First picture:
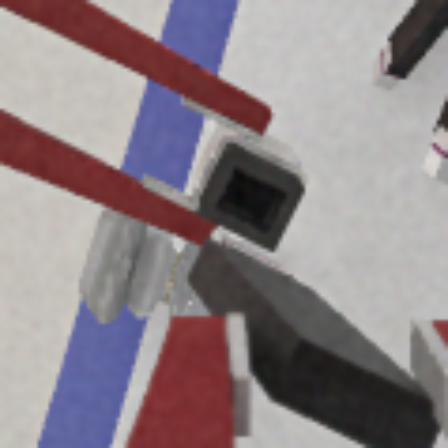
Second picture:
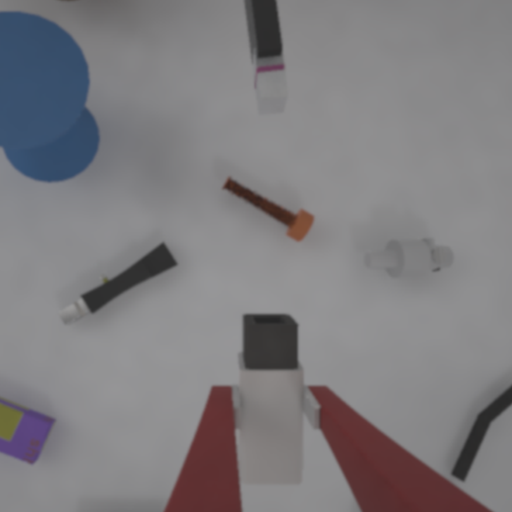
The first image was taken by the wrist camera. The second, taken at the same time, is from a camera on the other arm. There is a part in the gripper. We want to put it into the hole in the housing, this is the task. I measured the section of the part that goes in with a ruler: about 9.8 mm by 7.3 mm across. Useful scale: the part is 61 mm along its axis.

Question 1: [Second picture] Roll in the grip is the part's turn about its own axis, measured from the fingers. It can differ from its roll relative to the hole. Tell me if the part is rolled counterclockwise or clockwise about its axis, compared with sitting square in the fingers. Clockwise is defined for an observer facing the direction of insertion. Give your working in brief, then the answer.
Across its tip, its midline runs from (260, 108) to (285, 105)
Square in the fingers, that would run from (261, 105) to (283, 107)
So it's rolled about 27° clockwise
Final answer: Clockwise
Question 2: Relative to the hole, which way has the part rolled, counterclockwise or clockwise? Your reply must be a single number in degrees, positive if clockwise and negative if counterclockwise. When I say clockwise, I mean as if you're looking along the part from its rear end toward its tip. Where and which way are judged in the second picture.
1
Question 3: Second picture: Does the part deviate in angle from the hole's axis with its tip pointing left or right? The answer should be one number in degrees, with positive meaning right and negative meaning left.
7
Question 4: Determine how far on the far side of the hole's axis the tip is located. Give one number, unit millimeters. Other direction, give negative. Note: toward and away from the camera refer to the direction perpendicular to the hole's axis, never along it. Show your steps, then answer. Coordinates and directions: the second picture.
Tip at (272, 106), hole at (268, 319)
Gap along the axis ≈ 59.0 mm
Pushed straight in, it lands at (271, 322)
Its miss has a component of 3.5 px towards the camera
Scale that way ≈ 0.67 px/mm
Offset = 3.5 / 0.67 = 5.2 mm
Final answer: -5.2
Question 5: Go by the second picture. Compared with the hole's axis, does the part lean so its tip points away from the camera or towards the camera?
Towards
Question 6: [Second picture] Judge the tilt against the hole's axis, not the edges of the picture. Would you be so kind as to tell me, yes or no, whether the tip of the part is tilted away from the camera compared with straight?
No
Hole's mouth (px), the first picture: (251, 201)
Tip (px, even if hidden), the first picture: (232, 265)
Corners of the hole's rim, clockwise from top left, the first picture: (236, 169), (286, 194), (266, 233), (216, 207)
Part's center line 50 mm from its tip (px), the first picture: (328, 369)
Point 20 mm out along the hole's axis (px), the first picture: (255, 223)
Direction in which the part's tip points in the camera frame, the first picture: [-0.15, 0.05, 0.99]
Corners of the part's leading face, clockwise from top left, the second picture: (261, 100), (287, 96), (283, 112), (259, 115)
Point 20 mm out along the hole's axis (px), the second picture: (269, 250)
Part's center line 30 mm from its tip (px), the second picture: (259, 2)
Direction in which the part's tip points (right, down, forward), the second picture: [0.11, 0.99, -0.09]
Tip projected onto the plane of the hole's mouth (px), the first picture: (226, 190)
